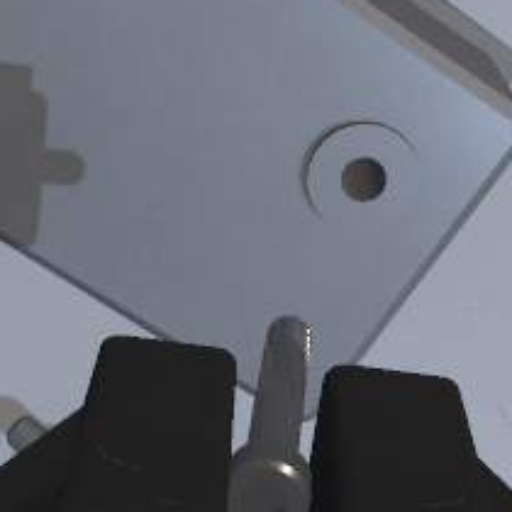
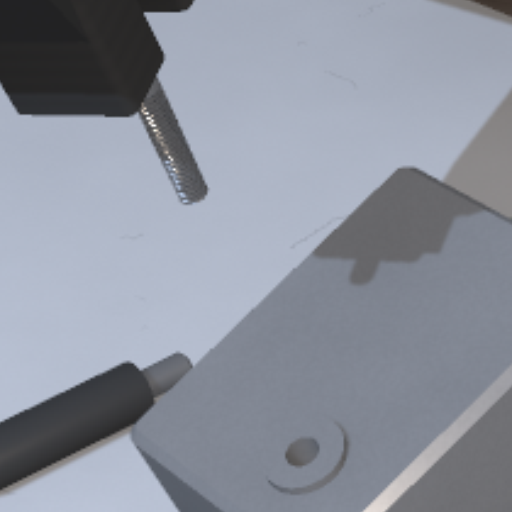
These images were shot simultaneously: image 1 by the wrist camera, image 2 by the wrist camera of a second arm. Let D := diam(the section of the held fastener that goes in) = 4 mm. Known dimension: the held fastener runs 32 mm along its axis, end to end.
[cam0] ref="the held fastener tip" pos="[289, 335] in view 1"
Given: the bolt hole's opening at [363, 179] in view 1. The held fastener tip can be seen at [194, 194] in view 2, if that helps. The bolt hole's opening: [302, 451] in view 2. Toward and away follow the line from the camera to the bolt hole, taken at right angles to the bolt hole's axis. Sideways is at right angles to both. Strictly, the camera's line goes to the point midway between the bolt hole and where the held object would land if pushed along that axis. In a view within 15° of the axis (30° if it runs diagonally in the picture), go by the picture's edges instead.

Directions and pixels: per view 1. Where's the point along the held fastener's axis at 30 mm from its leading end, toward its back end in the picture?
[265, 492]
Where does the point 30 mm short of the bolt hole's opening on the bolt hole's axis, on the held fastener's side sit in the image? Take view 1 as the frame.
[379, 267]
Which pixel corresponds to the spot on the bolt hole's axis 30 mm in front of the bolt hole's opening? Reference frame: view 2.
[227, 314]
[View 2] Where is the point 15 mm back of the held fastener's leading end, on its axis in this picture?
[149, 99]
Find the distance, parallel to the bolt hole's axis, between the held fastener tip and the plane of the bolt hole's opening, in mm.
42.7 mm
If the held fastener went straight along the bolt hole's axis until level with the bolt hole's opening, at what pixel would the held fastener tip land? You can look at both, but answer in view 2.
[303, 403]
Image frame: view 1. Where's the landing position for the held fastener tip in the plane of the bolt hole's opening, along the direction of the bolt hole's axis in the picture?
[287, 196]
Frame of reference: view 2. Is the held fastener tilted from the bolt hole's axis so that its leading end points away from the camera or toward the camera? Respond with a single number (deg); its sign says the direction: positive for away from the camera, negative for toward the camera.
-2.5
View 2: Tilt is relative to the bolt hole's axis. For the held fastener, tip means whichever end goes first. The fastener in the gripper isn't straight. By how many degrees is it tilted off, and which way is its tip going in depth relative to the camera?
2.5°, tip toward the camera
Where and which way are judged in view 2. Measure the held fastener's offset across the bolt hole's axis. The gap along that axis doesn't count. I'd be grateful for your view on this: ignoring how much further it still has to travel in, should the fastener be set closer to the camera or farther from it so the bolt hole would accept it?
closer
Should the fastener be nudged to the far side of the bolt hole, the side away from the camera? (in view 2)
No
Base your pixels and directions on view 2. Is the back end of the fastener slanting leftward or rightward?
It slants rightward.
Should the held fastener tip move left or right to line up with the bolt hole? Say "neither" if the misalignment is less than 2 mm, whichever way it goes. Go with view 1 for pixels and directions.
Right
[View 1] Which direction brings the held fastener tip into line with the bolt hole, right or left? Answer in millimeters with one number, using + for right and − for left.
8.7
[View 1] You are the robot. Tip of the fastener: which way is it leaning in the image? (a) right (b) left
a
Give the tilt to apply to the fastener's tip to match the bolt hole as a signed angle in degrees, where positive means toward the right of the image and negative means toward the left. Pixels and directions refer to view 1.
-3.3°
